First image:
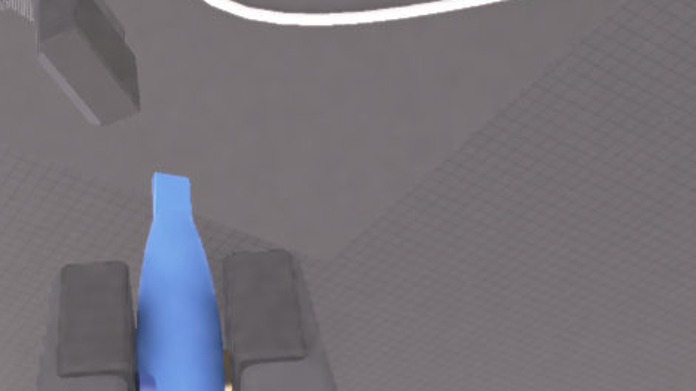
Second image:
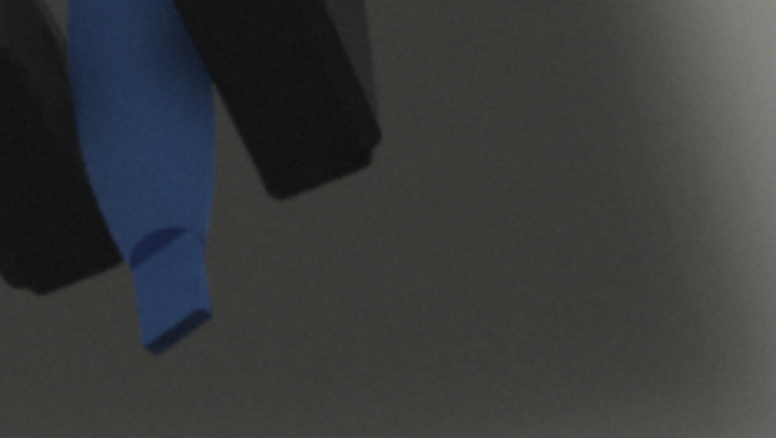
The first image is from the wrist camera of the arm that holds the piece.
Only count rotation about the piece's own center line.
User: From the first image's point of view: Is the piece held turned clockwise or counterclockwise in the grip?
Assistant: clockwise

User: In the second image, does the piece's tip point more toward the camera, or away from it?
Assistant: toward
